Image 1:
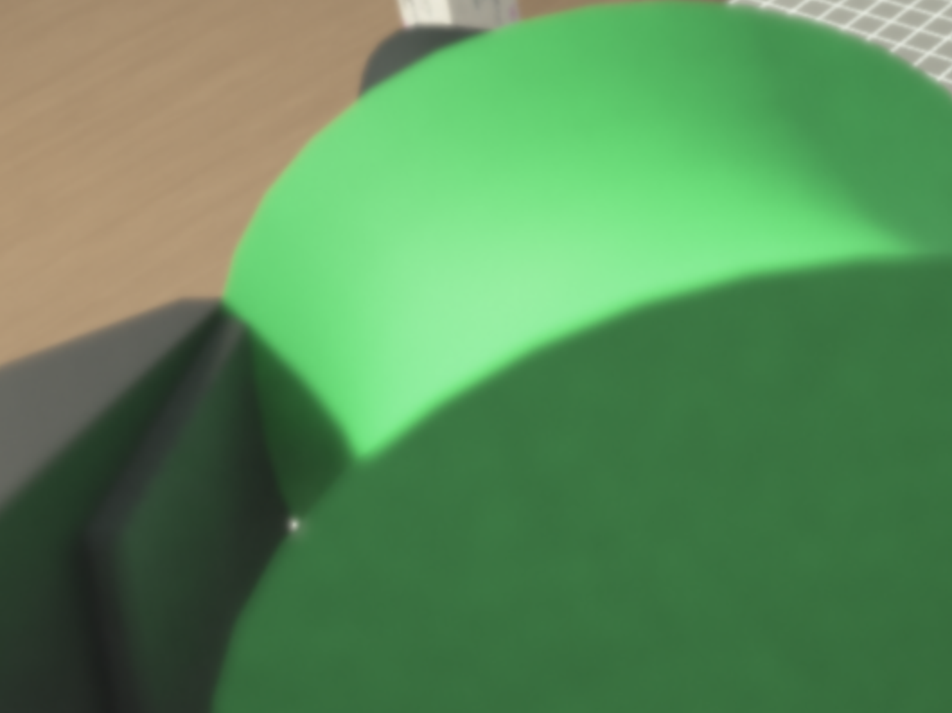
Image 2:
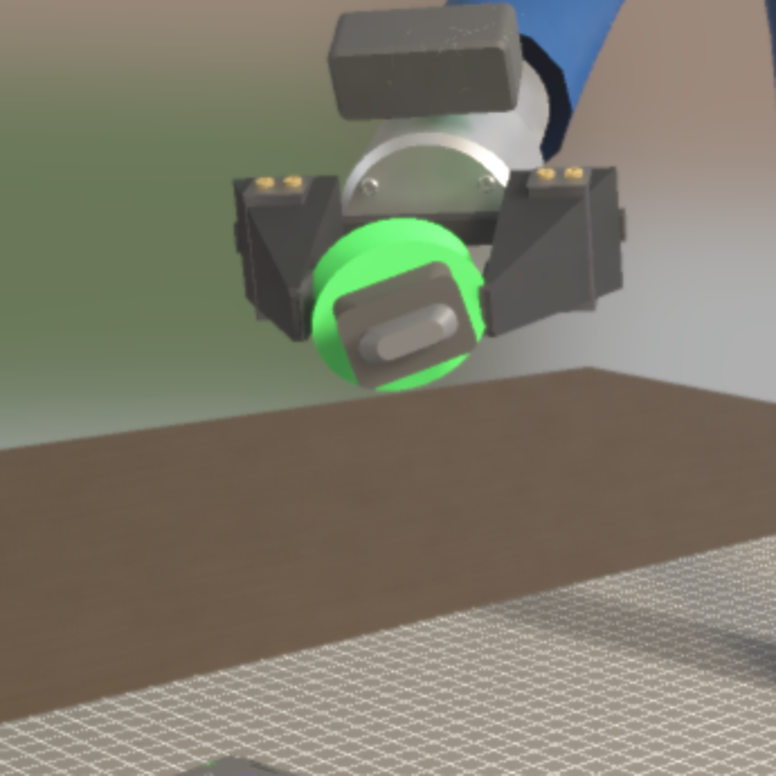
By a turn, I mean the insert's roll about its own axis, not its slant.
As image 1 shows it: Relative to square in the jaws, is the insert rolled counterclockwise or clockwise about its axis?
clockwise

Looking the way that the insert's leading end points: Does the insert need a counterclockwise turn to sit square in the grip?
yes

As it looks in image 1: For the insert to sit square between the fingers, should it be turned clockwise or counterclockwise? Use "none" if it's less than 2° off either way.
counterclockwise

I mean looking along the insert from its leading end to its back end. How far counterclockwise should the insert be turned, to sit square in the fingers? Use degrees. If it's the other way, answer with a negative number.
-16
